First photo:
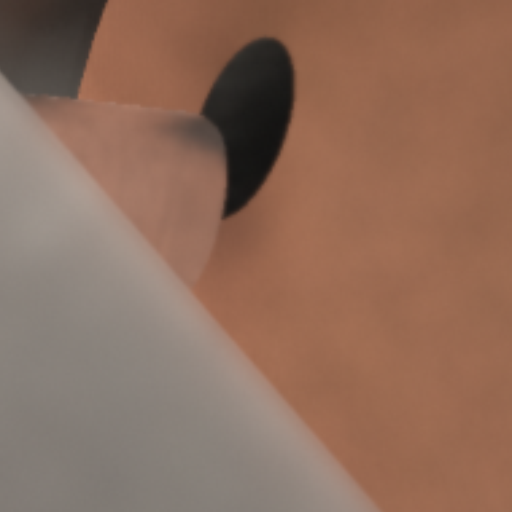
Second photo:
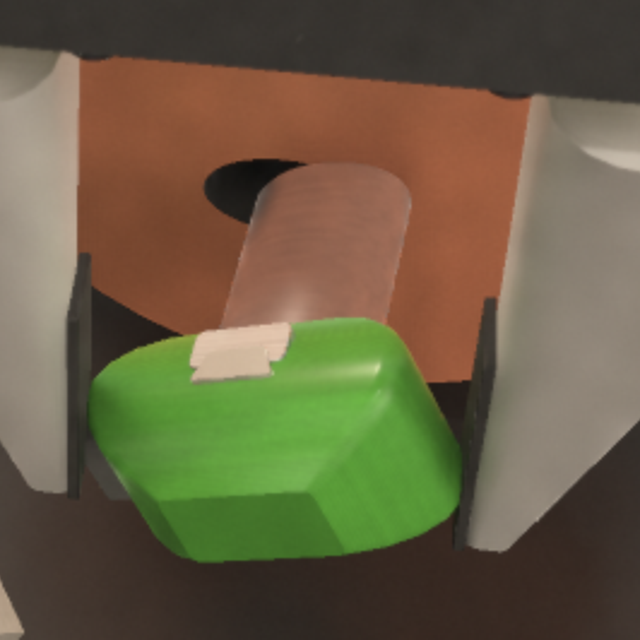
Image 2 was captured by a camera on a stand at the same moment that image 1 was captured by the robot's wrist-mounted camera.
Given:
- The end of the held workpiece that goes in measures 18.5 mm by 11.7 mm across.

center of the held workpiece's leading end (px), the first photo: x=180, y=216
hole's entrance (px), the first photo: x=236, y=132
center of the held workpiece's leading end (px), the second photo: x=333, y=198
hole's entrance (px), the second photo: x=282, y=196
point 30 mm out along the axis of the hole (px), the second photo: x=254, y=389
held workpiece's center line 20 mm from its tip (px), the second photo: x=301, y=326
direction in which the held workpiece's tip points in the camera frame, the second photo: [0.33, -0.66, 0.68]
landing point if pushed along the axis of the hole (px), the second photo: x=336, y=174
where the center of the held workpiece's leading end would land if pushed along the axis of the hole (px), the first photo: x=226, y=218

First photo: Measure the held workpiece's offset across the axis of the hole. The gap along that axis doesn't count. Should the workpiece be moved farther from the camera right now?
No

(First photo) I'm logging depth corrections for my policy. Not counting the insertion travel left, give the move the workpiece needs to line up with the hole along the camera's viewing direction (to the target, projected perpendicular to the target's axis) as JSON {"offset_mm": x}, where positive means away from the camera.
{"offset_mm": -1.2}

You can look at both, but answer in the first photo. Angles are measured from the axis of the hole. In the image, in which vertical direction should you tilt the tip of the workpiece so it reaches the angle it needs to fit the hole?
Up

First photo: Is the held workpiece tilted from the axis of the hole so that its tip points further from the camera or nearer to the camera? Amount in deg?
3° further

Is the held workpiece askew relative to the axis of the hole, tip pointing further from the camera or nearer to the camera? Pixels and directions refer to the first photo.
further

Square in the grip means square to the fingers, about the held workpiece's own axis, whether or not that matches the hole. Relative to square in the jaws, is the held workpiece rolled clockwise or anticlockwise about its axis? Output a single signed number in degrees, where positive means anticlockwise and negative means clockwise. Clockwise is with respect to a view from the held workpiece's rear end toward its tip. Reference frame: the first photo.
25

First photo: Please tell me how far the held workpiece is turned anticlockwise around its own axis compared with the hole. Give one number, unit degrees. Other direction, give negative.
25

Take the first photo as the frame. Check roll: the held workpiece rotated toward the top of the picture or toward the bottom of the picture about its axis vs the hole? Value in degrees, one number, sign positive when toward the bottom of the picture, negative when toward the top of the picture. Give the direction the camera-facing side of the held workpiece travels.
-25

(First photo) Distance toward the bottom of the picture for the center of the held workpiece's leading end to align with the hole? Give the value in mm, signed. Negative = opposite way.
-7.4

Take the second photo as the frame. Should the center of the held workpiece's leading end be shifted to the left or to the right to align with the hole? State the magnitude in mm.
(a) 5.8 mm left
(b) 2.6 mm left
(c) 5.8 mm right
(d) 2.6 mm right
a

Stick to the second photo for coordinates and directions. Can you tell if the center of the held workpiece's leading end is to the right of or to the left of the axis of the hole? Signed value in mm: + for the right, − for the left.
5.8
